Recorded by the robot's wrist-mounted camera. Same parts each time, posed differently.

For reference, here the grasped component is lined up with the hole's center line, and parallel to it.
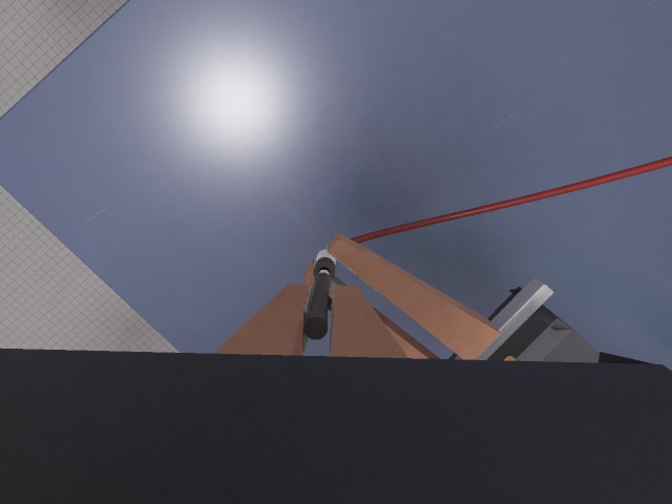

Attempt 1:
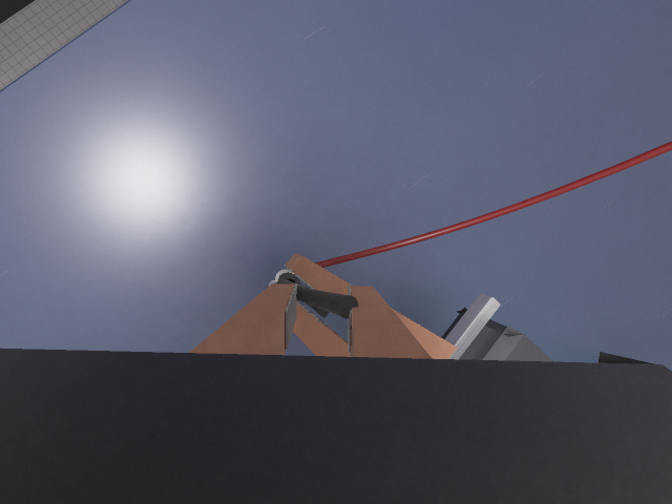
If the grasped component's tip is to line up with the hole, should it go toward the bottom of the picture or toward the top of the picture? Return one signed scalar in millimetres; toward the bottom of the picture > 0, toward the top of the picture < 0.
-0.1
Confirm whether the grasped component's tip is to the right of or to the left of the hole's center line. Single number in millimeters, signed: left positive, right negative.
5.5
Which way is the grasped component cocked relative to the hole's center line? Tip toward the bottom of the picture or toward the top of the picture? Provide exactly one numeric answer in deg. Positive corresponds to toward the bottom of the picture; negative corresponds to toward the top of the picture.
-1
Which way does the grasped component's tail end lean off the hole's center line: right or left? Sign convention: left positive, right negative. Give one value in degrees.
-19
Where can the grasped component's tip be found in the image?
[273, 285]
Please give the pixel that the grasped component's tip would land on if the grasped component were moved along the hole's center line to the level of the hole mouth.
[273, 285]

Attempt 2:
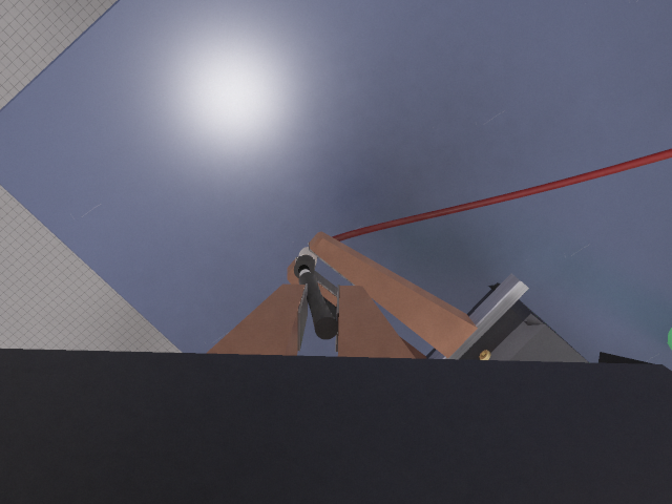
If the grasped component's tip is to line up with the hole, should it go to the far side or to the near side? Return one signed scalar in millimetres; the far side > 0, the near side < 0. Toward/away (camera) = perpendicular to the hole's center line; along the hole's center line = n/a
1.4
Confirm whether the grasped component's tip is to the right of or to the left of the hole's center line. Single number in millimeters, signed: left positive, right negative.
-0.9
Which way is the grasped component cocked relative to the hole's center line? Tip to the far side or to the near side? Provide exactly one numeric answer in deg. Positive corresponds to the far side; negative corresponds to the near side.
3
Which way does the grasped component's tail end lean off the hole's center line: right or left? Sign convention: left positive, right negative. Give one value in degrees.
-10
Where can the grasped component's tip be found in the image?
[305, 274]
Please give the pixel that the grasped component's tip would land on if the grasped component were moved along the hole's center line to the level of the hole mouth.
[307, 267]

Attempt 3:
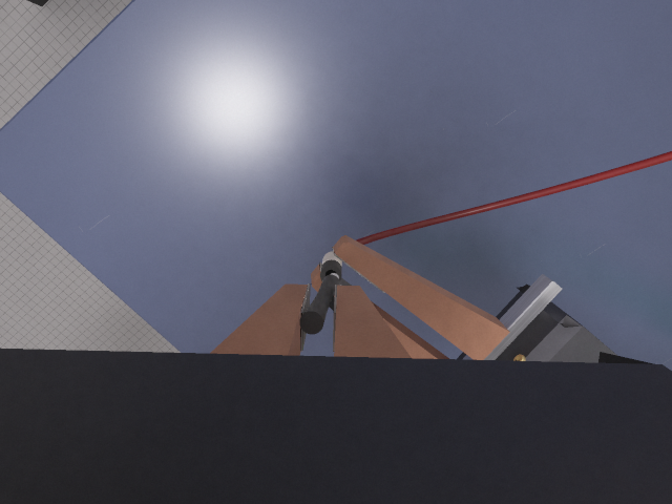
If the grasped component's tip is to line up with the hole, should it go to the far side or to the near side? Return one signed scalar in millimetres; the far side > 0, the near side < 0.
-0.4
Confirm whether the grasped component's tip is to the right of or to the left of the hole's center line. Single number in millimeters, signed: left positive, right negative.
-1.0
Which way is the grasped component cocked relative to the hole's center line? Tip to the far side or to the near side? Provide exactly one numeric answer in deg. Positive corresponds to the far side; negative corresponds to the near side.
2
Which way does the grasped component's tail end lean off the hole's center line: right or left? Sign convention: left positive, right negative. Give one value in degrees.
5
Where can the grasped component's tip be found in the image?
[333, 278]
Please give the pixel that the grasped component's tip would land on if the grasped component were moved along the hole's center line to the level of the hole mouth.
[333, 277]

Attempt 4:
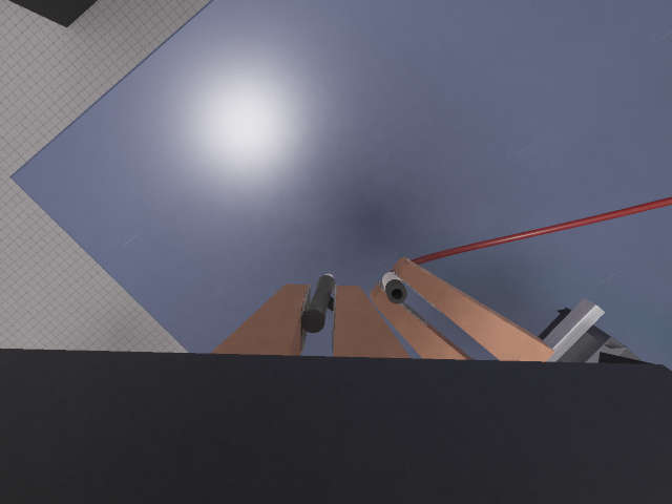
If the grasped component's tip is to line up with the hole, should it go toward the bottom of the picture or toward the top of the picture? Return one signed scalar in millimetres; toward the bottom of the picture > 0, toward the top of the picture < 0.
8.8
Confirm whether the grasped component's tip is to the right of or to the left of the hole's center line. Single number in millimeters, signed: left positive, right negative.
25.5
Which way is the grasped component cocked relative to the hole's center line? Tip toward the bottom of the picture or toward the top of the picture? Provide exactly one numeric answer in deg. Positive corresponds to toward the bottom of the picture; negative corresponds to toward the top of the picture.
1
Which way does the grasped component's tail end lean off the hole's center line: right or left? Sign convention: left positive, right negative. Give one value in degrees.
3
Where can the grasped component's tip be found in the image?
[328, 279]
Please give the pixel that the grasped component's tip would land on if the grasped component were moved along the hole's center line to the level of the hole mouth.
[329, 271]

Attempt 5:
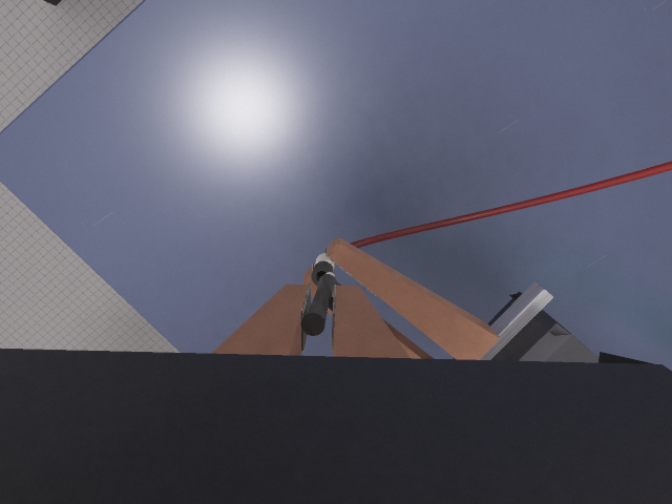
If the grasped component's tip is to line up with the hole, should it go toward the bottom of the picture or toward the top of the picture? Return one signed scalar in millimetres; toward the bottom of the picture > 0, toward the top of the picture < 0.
0.6
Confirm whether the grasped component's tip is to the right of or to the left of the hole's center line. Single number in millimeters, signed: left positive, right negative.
-2.9
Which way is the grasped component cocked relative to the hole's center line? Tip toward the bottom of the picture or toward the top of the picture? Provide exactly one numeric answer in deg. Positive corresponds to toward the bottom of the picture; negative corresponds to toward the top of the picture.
1
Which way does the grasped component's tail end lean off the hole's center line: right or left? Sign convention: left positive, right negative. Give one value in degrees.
2
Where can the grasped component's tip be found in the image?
[329, 277]
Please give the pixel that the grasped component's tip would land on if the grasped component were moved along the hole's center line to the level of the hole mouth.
[330, 275]

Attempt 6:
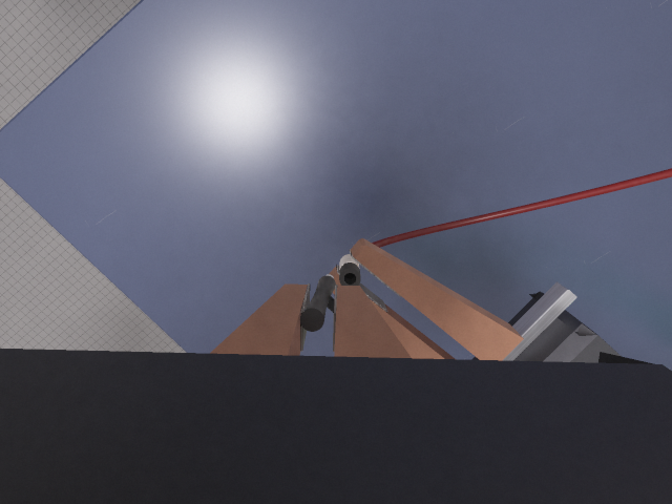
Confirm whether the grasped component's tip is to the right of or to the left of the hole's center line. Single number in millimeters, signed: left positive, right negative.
7.4
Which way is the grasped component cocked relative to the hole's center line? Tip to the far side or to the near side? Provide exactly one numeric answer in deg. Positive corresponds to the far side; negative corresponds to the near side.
4
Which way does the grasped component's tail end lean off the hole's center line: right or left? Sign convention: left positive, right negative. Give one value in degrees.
3
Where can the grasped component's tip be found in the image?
[328, 279]
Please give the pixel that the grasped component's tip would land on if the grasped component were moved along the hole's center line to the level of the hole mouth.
[328, 278]

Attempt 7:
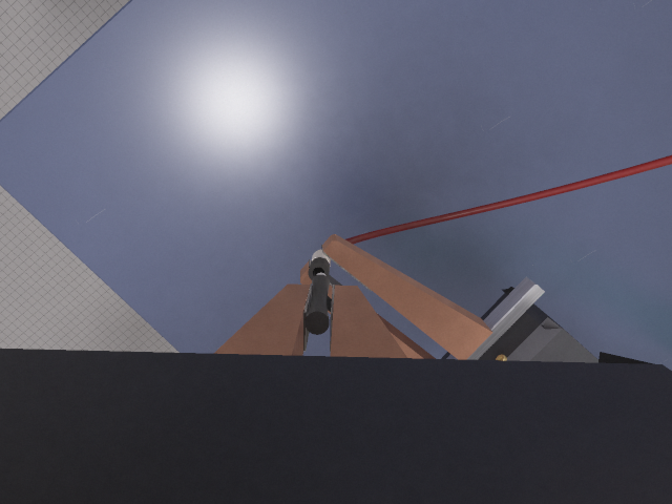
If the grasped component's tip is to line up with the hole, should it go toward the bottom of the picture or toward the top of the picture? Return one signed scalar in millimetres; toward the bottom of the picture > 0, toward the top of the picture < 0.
-0.2
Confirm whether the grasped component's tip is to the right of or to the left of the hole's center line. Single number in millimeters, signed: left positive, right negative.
-1.2
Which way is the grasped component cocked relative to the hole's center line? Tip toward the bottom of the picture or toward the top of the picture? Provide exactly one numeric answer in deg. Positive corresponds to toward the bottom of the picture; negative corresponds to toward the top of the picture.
3
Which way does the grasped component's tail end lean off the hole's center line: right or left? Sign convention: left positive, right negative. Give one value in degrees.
-1
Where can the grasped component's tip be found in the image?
[321, 278]
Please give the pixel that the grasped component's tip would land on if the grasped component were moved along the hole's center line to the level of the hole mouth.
[321, 273]
